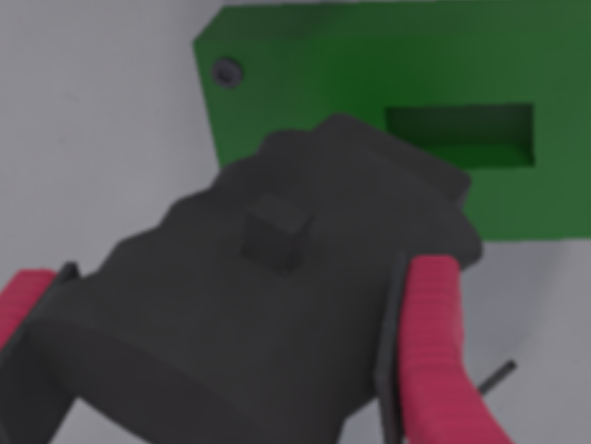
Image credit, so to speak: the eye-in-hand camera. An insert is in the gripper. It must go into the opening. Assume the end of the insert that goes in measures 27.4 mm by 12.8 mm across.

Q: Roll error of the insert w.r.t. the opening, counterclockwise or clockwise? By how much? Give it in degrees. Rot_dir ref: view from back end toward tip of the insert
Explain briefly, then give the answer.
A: Across its tip, its midline runs from (341, 140) to (461, 200)
Matched to the opening, that would run from (340, 161) to (464, 179)
So it's rolled about 20° clockwise
=> Clockwise, 20°

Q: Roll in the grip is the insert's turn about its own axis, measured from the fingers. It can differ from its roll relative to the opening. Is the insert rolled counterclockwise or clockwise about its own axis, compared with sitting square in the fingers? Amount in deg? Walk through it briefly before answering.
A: Across its tip, its midline runs from (341, 140) to (461, 200)
Square in the fingers, that would run from (340, 160) to (464, 179)
So it's rolled about 20° clockwise
=> Clockwise, 20°

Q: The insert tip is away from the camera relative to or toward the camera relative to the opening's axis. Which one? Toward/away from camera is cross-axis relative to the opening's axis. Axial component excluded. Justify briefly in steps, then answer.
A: Tip at (400, 169), opening at (460, 138)
Gap along the axis ≈ 11.4 mm
Pushed straight in, it lands at (406, 143)
Its miss has a component of 14.0 px away from the camera
Scale that way ≈ 4.89 px/mm
Offset = 14.0 / 4.89 = 2.9 mm
=> Away

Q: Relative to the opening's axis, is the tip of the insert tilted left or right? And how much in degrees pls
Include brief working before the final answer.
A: Tip at (400, 169)
50 mm back along its center line: (239, 326)
If it were straight, that would be at (369, 332)
The difference has a component of 133.3 px left
At about 7.51 px/mm, that's 133.3 / 7.51 = 17.7 mm
Its back end leans asin(17.7 / 50) = 21° that way, so its tip points right
=> Right, 21°

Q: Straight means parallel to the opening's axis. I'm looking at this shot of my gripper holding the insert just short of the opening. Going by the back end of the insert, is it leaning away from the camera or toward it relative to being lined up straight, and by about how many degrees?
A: Away from the camera, 5°

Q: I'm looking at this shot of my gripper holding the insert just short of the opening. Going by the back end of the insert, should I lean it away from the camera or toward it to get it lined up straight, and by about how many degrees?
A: Toward the camera, 5°

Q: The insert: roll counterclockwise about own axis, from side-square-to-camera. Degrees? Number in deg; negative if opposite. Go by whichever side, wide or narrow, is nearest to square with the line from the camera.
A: 24
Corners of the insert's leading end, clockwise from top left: (347, 113), (470, 174), (453, 224), (335, 165)
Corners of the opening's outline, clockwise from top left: (383, 107), (533, 102), (534, 167), (390, 172)
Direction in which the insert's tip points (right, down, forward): [0.35, -0.53, 0.77]
